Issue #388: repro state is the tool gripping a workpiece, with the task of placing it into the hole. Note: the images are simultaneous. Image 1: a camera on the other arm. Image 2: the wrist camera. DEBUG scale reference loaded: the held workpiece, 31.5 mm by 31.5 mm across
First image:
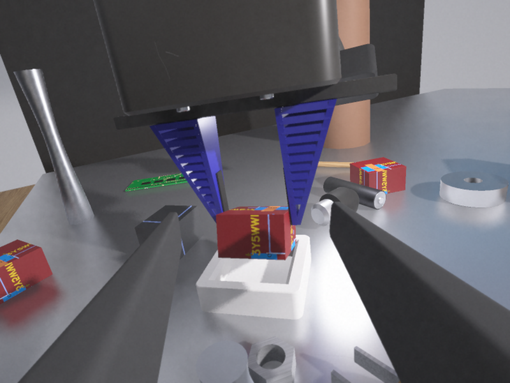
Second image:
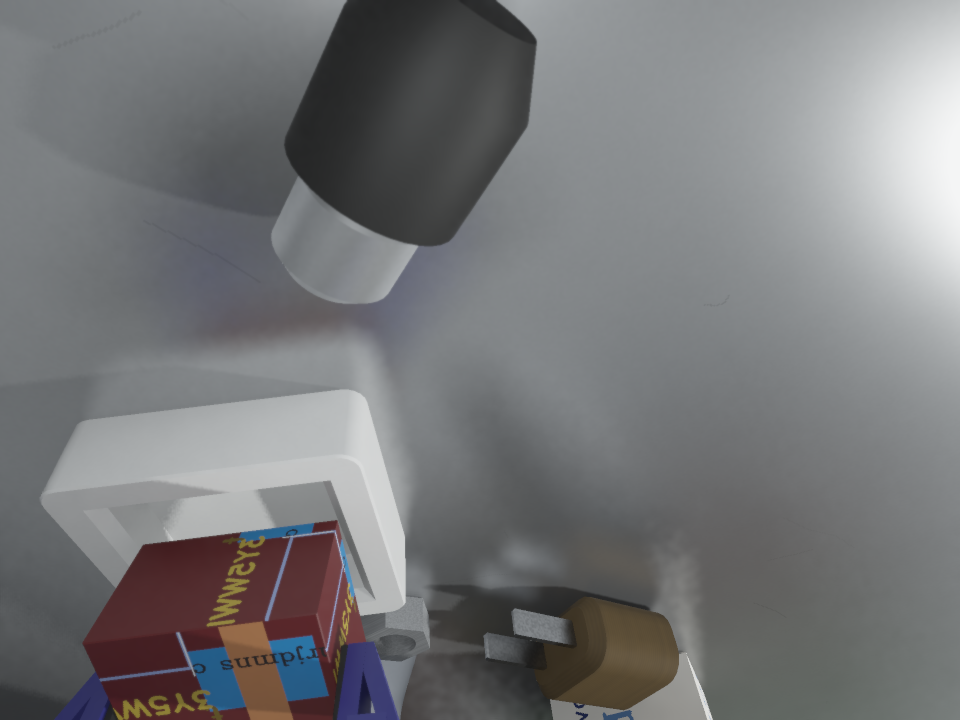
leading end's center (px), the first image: (259, 250)
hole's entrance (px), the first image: (257, 258)
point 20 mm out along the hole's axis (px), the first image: (251, 223)
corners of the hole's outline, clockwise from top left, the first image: (235, 240), (295, 241), (284, 281), (213, 277)
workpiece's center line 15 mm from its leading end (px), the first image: (258, 220)
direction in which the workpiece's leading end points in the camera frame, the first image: [0.04, 1.00, 0.06]
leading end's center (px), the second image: (263, 604)
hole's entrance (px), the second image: (246, 560)
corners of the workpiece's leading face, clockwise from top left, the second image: (143, 543), (337, 519), (370, 658), (197, 681)
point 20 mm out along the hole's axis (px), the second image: (223, 677)
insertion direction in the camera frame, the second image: [-0.10, -0.66, 0.75]
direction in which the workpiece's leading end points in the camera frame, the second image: [-0.07, -0.39, 0.92]
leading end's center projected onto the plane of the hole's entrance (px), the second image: (269, 568)
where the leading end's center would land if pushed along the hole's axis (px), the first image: (261, 262)

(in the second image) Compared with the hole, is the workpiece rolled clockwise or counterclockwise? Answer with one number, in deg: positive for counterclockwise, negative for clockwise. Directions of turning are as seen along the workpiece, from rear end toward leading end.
0

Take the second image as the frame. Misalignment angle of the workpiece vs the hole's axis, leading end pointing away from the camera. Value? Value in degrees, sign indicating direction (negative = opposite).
17

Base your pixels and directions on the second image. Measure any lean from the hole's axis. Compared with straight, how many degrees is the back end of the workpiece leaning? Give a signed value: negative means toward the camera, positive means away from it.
-17°

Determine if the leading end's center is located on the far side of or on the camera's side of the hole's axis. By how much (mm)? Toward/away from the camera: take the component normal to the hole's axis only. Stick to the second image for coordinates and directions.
1.8 mm to the far side

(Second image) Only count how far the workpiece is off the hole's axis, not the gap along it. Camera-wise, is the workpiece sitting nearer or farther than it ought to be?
farther

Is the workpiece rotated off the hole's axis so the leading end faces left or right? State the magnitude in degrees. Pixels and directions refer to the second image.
7° right

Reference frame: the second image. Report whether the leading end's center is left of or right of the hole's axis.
right

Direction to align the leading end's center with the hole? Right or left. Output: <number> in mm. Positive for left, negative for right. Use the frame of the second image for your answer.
4.2

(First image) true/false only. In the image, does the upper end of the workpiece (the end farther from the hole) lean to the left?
false

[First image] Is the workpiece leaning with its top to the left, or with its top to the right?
Top to the right
